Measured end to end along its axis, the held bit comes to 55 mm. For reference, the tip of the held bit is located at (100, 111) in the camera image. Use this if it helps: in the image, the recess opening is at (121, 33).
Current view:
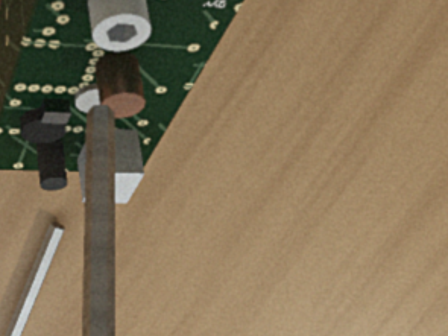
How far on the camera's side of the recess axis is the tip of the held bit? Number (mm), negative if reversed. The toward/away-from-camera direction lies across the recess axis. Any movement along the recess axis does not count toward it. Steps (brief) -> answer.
Tip at (100, 111), recess at (121, 33)
Gap along the axis ≈ 8.2 mm
Pushed straight in, it lands at (93, 59)
Its miss has a component of 22.1 px away from the camera
Scale that way ≈ 4.52 px/mm
Offset = 22.1 / 4.52 = 4.9 mm
So: -4.9
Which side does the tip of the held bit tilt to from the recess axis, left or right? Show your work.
Tip at (100, 111)
20 mm back along its center line: (99, 245)
If it were straight, that would be at (120, 253)
The difference has a component of 19.2 px left
At about 8.55 px/mm, that's 19.2 / 8.55 = 2.2 mm
Its back end leans asin(2.2 / 20) = 6° that way, so its tip points right
So: right
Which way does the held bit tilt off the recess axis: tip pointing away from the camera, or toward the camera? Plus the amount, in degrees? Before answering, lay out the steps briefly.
If it were straight, the held bit would be seen about 58° from end-on
It's seen about 51° from end-on
Its back end leans 58 - 51 = 7° toward the camera, so its tip points away from the camera
So: away, 7°
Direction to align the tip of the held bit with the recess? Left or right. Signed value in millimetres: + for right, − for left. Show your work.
Tip at (100, 111), recess at (121, 33)
Gap along the axis ≈ 8.2 mm
Pushed straight in, it lands at (93, 59)
Its miss has a component of 32.1 px left
Scale that way ≈ 7.6 px/mm
Offset = 32.1 / 7.6 = 4.2 mm
So: 4.2
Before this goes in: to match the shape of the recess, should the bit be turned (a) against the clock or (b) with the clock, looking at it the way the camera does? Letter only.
b
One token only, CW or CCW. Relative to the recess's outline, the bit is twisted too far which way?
CCW
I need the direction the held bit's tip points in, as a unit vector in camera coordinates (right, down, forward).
[0.00, -0.79, 0.61]
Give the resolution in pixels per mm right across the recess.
7.7
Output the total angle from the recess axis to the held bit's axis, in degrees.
10°
